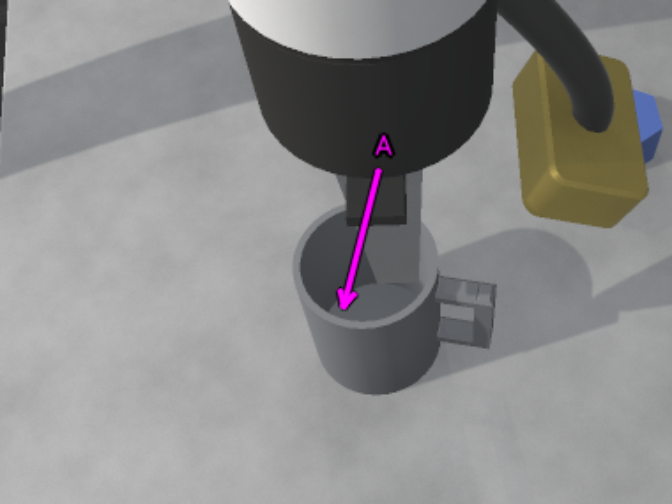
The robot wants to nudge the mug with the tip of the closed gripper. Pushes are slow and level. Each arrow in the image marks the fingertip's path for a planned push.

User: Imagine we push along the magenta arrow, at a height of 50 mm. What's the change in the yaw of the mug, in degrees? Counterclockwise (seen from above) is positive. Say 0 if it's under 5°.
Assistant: 34
